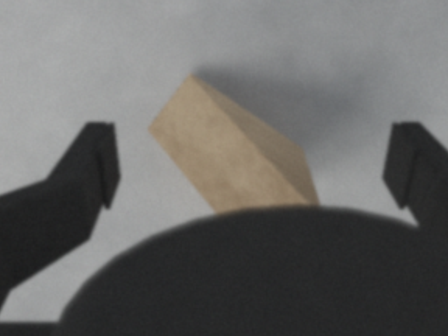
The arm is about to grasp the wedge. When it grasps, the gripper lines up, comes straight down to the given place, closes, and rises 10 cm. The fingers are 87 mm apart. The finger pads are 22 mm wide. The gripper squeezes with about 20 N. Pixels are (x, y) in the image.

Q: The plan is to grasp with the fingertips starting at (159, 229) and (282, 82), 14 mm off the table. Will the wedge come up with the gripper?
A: Yes
